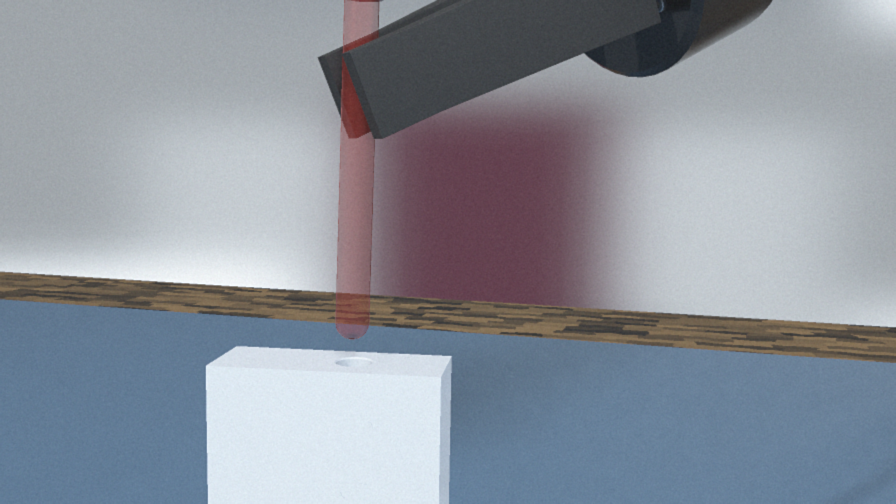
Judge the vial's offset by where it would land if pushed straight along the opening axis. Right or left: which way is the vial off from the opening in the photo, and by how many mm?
Left, 0.6 mm
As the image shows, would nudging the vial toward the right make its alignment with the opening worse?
No
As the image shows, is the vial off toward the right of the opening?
No
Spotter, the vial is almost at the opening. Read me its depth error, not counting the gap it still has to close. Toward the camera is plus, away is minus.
-3.7 mm
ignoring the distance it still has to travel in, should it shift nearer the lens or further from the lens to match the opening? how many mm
nearer the lens, 3.7 mm
